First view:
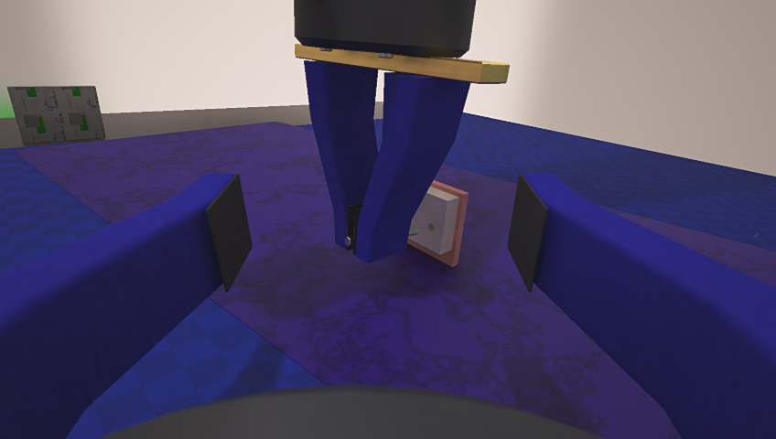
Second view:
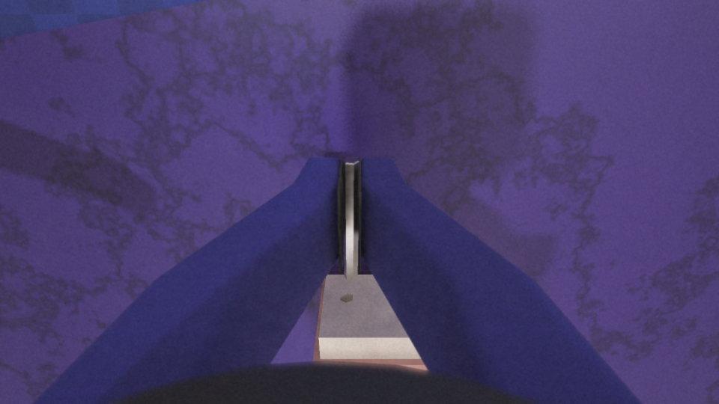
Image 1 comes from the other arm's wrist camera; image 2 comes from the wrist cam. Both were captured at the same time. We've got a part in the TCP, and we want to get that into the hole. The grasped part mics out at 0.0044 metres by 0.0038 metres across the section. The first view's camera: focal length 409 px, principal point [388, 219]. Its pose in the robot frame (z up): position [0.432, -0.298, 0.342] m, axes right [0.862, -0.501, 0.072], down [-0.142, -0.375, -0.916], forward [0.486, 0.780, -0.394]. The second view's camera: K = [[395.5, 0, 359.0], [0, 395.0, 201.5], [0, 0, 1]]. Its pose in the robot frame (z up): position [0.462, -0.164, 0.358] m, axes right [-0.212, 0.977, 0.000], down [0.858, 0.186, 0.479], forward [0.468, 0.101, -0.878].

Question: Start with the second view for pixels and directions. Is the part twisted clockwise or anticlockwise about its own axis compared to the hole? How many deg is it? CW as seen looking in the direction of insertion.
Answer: 19.8 degrees anticlockwise

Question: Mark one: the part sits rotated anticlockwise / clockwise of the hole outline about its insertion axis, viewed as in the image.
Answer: anticlockwise

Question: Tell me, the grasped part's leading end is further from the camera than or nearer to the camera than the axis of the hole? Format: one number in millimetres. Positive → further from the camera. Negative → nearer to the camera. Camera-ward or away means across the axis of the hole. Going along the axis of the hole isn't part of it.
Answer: 0

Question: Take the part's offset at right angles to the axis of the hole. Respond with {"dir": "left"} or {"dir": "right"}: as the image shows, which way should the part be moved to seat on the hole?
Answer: {"dir": "left"}

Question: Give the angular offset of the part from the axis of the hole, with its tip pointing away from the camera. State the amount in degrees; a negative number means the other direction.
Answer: +7.4

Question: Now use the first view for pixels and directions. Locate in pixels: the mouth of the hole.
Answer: [431, 227]

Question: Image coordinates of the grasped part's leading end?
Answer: [416, 230]

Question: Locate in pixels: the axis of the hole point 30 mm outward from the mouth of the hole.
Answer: [388, 242]

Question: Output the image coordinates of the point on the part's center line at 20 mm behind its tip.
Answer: [387, 235]

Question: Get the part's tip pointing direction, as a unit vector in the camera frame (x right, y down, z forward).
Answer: [0.73, -0.09, 0.68]

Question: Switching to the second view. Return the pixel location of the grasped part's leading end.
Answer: [350, 277]

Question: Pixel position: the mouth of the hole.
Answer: [346, 297]

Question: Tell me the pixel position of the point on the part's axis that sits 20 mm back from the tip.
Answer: [350, 229]

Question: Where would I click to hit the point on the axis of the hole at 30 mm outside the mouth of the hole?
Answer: [344, 221]

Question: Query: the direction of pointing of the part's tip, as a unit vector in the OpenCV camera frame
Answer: [-0.01, 0.81, 0.59]

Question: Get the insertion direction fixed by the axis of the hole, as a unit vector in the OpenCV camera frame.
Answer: [0.00, 0.88, 0.48]

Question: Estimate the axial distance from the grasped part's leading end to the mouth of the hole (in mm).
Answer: 9

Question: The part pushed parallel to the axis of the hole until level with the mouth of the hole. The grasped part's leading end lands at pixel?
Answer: [351, 298]

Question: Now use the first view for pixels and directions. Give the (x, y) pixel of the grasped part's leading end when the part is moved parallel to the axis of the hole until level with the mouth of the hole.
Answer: [429, 226]
